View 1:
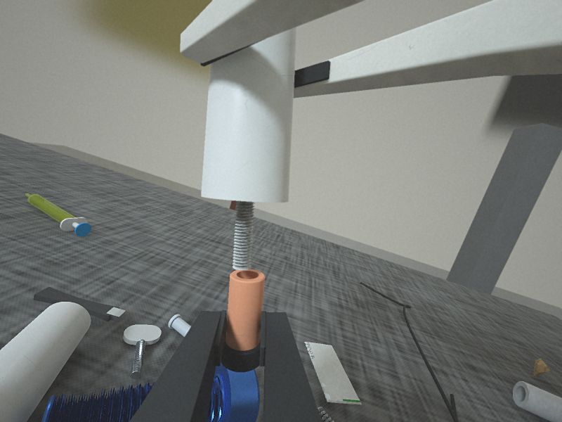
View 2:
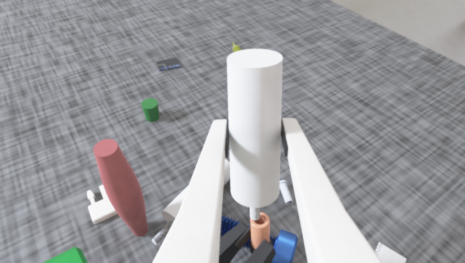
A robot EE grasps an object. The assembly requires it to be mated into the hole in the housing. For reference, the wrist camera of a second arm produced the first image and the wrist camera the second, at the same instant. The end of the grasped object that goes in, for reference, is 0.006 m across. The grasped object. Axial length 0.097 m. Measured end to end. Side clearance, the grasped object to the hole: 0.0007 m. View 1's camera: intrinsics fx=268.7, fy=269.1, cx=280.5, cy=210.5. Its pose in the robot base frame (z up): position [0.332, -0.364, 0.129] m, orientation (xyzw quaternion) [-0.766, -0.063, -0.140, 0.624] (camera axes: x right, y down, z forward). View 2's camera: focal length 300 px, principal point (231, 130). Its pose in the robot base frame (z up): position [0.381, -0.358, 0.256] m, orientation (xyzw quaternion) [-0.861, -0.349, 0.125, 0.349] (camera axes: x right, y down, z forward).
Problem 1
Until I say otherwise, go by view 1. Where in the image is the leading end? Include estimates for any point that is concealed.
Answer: (241, 267)

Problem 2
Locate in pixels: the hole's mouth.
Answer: (247, 274)

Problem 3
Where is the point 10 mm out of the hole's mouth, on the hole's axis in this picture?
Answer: (249, 245)

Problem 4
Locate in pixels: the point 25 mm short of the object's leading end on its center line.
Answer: (246, 189)

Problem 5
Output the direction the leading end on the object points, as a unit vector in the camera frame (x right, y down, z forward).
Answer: [-0.07, 0.99, 0.09]

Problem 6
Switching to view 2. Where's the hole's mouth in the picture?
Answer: (259, 219)

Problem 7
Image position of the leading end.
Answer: (255, 216)

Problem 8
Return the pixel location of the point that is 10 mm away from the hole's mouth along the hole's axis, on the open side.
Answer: (259, 208)

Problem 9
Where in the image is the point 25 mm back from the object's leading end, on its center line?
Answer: (254, 185)

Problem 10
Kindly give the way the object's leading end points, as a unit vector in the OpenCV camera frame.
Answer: [0.04, 0.84, 0.54]

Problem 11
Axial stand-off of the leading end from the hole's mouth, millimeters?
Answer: 3 mm

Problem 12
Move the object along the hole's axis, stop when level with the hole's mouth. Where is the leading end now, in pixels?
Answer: (255, 219)

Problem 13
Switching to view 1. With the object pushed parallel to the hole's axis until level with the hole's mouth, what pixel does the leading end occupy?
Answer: (241, 276)

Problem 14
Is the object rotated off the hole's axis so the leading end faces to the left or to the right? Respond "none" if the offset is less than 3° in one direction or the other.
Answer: none

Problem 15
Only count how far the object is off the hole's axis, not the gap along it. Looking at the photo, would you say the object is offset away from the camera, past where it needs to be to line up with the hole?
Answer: No

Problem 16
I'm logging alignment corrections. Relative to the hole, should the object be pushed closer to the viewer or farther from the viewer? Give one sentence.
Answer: It should be pushed farther from the viewer.

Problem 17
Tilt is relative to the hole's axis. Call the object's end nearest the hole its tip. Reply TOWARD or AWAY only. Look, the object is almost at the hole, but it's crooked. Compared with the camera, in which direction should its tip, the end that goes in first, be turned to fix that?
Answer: AWAY

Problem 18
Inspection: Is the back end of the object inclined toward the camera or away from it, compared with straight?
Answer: The back end is inclined 3° away from the camera.
